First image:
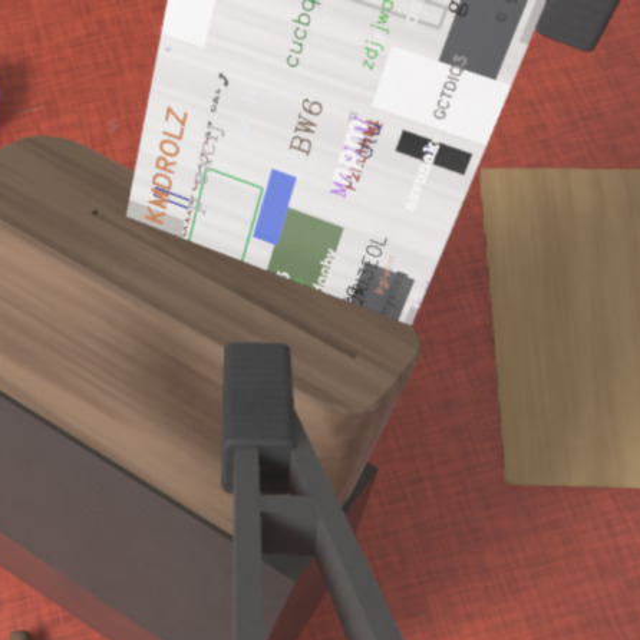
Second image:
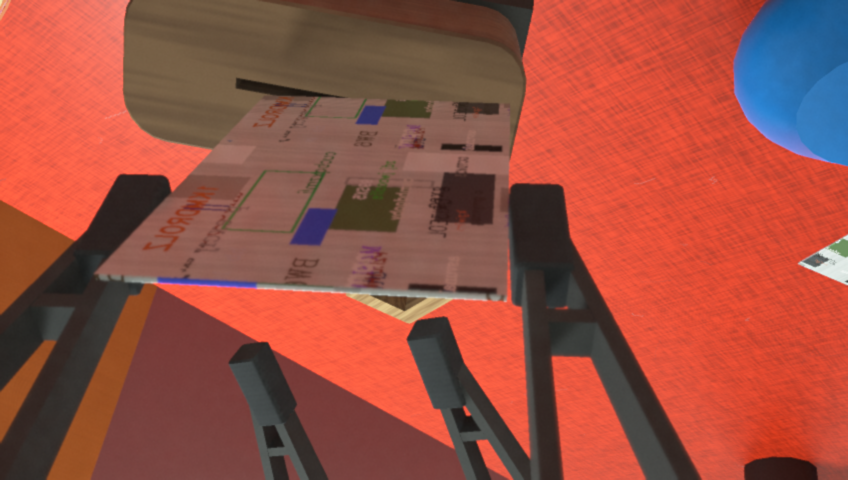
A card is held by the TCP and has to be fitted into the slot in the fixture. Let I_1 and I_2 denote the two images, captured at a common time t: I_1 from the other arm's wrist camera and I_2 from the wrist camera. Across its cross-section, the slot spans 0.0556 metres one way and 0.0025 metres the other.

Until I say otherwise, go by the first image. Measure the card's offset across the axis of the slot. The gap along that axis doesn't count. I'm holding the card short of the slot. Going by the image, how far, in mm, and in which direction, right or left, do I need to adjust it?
6.9 mm, left
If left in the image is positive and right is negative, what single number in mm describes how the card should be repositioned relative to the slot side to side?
+6.9 mm
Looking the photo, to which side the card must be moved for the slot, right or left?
Left
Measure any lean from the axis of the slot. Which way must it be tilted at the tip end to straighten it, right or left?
left
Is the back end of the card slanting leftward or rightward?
It slants leftward.
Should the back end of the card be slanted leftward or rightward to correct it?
It should be slanted rightward.
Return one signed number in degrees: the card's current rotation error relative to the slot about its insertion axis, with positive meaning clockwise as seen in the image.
-9
